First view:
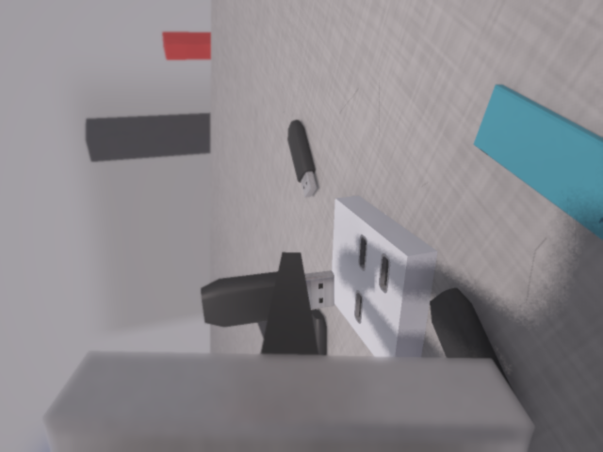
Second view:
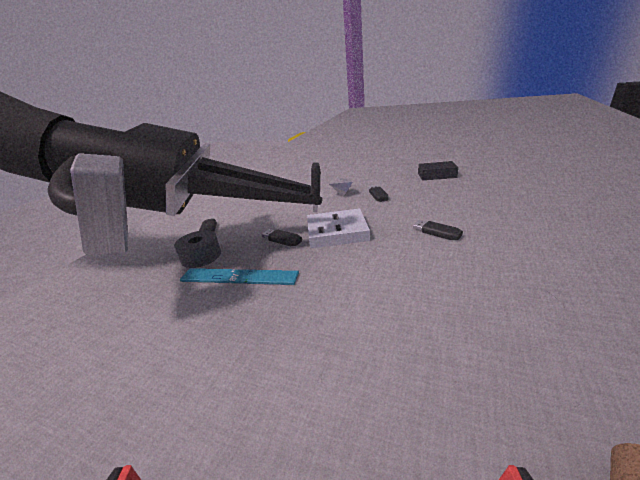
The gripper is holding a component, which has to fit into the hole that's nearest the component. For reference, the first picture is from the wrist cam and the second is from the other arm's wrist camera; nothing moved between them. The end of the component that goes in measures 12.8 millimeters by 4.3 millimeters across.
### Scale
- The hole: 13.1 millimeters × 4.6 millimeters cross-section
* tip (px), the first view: (333, 288)
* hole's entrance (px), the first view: (384, 273)
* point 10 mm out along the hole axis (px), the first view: (359, 277)
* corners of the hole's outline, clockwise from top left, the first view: (382, 254), (389, 260), (386, 292), (379, 285)
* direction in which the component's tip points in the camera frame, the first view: [0.98, -0.10, 0.16]
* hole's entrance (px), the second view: (321, 229)
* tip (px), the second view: (314, 210)
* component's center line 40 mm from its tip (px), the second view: (315, 168)
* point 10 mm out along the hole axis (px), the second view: (319, 220)
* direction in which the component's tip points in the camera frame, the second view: [-0.03, 0.89, 0.45]
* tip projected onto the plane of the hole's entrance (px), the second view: (317, 230)
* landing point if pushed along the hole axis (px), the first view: (389, 278)
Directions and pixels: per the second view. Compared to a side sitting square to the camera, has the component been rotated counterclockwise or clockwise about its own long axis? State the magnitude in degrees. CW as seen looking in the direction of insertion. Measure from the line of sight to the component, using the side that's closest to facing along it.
Unclear from this view: somewhere between 17° clockwise and 18° counterclockwise. A closer look or another angle would help.
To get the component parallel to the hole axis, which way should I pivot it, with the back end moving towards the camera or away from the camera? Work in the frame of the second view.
towards
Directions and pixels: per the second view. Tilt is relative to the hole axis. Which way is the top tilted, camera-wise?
Away from the camera.
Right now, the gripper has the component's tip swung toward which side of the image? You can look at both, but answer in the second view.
Left
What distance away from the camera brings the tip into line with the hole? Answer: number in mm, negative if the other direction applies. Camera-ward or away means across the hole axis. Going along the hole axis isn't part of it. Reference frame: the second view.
0
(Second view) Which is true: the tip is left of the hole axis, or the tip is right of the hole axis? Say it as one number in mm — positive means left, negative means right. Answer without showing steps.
4
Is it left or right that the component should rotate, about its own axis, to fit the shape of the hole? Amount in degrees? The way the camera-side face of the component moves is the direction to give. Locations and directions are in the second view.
left, 2°
